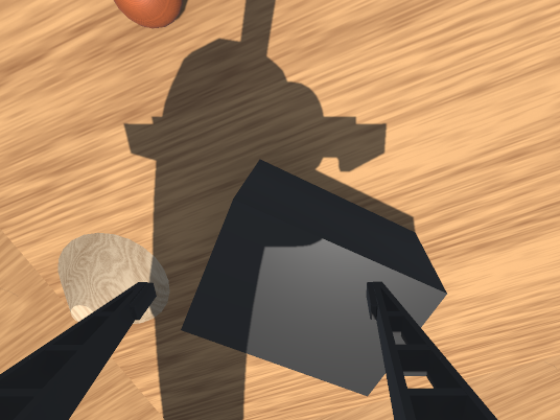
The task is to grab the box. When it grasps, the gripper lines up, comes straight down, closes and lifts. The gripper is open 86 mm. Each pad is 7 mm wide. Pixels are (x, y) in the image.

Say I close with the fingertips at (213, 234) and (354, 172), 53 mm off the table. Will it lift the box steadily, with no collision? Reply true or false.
false
